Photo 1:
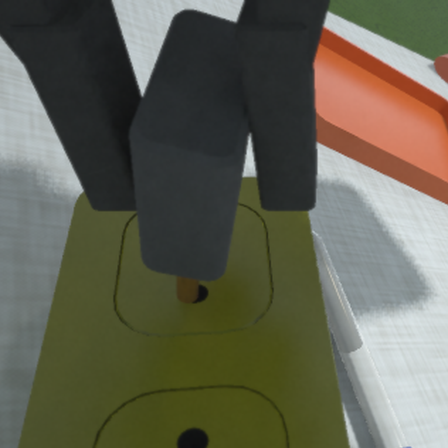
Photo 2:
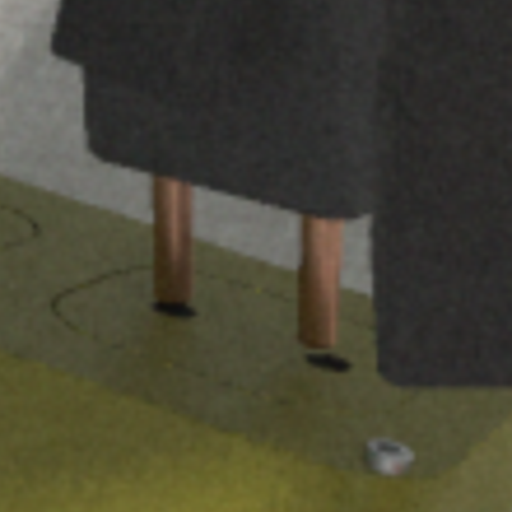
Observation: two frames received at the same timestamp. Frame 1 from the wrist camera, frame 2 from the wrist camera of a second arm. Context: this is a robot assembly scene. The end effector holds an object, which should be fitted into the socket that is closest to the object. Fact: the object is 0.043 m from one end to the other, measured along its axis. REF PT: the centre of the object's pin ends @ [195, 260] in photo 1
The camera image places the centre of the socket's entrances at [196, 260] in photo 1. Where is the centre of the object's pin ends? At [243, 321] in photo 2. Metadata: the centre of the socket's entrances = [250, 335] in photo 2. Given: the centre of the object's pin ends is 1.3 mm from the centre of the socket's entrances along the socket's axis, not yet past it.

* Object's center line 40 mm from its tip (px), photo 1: [204, 92]
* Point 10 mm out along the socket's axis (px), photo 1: [189, 226]
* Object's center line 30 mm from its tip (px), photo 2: [247, 23]
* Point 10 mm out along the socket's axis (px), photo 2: [267, 243]
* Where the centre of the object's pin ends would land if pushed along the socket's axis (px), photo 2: [241, 332]
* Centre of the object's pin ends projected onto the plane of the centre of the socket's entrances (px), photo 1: [195, 264]
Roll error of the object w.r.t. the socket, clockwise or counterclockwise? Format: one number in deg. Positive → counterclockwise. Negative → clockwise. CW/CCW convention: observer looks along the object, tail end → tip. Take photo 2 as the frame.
-9
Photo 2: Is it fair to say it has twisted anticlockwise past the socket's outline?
No
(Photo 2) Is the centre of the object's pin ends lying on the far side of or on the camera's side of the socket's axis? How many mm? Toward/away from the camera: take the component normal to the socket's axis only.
0 mm
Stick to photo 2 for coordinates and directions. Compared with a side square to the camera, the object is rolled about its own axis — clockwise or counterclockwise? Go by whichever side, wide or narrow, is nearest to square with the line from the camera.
Clockwise
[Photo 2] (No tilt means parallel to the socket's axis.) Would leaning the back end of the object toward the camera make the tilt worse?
Yes
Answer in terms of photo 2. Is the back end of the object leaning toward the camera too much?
Yes
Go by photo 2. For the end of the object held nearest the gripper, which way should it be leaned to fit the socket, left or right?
right
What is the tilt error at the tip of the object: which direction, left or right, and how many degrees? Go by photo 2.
Right, 9°
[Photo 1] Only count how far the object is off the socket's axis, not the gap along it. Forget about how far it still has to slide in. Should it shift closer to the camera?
No
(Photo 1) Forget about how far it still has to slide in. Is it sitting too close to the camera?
Yes
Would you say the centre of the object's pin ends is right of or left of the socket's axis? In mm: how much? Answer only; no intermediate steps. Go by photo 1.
0 mm
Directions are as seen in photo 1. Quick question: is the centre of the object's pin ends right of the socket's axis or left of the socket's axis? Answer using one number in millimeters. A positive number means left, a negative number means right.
0
